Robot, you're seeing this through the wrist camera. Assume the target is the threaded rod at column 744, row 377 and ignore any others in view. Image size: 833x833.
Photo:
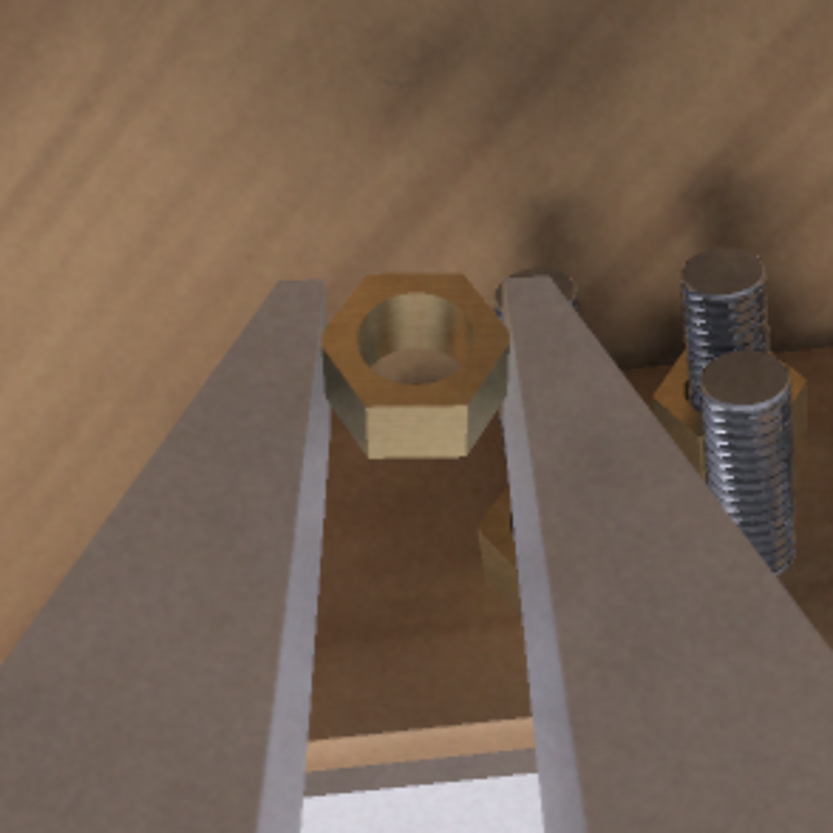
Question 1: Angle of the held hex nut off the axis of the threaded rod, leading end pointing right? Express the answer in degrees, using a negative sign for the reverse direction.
-8
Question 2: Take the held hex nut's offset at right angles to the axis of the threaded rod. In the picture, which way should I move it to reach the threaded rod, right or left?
right
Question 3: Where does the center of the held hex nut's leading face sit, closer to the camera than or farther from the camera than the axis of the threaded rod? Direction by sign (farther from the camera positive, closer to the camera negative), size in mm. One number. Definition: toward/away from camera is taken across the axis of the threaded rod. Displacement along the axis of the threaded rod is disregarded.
-8.7
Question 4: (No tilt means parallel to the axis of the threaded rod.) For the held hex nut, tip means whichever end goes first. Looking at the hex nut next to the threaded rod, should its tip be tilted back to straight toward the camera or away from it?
Its tip should be tilted back toward the camera.
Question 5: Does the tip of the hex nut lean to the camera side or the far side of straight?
It leans to the far side, by 13°.
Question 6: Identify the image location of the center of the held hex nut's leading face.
[416, 392]
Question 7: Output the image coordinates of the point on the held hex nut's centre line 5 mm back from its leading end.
[416, 352]
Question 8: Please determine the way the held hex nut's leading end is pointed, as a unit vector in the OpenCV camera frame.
[-0.05, 0.63, 0.77]
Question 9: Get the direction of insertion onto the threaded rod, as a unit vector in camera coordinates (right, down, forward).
[0.10, 0.78, 0.61]
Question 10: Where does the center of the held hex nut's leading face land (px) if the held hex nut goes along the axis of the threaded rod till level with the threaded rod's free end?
[434, 483]
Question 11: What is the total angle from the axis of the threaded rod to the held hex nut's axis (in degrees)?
15 degrees
